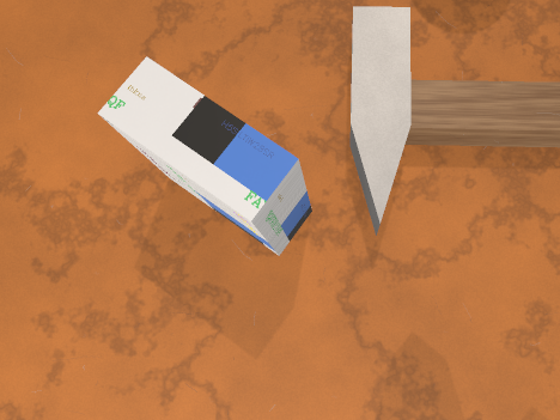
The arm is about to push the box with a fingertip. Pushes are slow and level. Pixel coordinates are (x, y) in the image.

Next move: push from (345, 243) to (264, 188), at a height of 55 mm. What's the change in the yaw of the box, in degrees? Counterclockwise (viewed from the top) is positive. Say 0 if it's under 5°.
0
